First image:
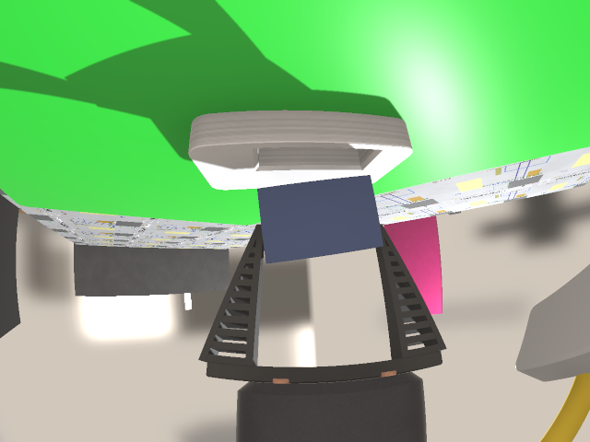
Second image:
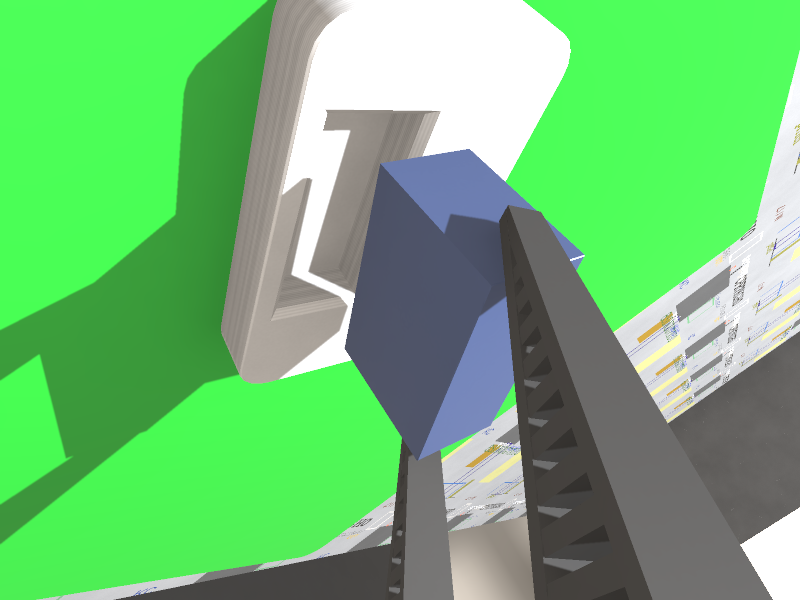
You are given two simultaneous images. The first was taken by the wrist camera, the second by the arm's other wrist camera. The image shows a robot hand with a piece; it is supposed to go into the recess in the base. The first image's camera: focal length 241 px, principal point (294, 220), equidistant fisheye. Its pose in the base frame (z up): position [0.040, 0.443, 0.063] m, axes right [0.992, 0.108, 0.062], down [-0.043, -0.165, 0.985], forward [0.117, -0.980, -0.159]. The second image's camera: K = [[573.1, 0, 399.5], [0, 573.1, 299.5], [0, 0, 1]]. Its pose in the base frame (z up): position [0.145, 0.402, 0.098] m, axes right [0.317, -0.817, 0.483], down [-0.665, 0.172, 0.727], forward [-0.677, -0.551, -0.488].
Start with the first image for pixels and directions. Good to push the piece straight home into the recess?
Not yet. Swing the piece's back end 4° to the left, pivoting on its leading end. Turn it 6° clockwise, as seen from its back end. Shift the piece 2.4 mm to the right and 7.8 mm nearer to the camera. Then slide it straight in.
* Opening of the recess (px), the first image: (315, 159)
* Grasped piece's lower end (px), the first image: (313, 187)
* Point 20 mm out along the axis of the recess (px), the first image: (319, 199)
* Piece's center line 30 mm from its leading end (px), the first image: (322, 246)
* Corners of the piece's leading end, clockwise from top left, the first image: (257, 188), (370, 174), (359, 186), (262, 198)
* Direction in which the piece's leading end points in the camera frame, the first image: [-0.13, -0.98, 0.14]
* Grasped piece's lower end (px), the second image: (399, 258)
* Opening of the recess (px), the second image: (347, 226)
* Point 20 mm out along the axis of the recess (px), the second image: (389, 289)
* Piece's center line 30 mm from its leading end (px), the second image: (477, 354)
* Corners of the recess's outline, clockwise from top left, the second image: (331, 119), (429, 119), (357, 299), (279, 314)
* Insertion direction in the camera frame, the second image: [-0.48, -0.73, 0.49]
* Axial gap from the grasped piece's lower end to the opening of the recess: 11.4 mm
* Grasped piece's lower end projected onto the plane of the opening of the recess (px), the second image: (376, 225)
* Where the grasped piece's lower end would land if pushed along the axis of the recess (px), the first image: (311, 166)
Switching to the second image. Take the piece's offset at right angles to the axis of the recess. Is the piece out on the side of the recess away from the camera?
Yes
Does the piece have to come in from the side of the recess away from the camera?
Yes
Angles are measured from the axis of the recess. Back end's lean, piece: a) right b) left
a
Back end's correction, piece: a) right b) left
b
